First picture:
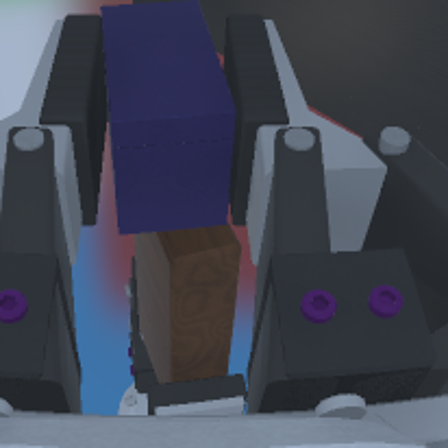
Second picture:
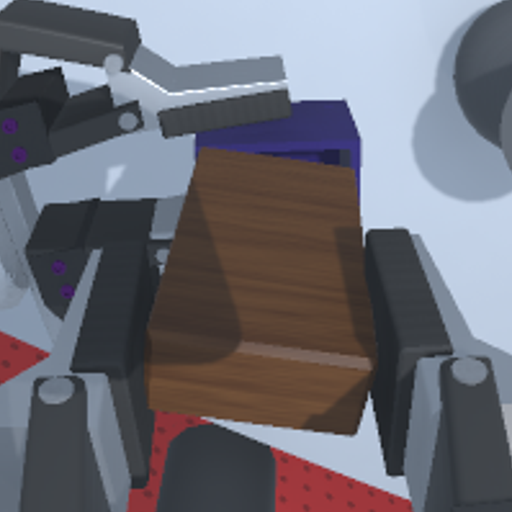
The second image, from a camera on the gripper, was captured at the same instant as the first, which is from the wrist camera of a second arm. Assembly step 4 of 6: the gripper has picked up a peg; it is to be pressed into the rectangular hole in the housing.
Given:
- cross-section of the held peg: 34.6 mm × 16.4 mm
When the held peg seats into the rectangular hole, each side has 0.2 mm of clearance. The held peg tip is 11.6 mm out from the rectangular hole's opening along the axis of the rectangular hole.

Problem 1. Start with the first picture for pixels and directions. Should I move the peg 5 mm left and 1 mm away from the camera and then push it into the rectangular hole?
No. Swing the peg's rear end 5° away from the camera, pivoting on its tip. Roll it 10° counterclockwise, as seen from its rear end. Then make that move, and slide it straight in.
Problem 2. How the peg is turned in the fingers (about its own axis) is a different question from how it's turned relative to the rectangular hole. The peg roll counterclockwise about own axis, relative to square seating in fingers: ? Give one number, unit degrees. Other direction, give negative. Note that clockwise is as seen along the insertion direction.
-10
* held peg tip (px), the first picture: [182, 202]
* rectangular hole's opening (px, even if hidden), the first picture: [160, 162]
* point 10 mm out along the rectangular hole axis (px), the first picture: [161, 193]
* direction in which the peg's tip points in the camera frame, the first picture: [-0.01, -0.86, -0.52]
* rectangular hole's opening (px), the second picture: [279, 183]
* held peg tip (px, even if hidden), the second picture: [273, 187]
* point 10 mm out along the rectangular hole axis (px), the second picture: [281, 202]
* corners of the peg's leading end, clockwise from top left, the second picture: [204, 148], [349, 169], [338, 225], [198, 205]
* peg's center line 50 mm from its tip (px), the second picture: [261, 319]
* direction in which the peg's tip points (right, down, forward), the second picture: [0.06, -0.59, 0.80]
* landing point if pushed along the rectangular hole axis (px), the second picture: [270, 166]
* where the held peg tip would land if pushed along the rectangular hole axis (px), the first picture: [183, 165]
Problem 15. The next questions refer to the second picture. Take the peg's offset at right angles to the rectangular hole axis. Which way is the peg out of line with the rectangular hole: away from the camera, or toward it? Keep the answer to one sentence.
It is out of line toward the camera.
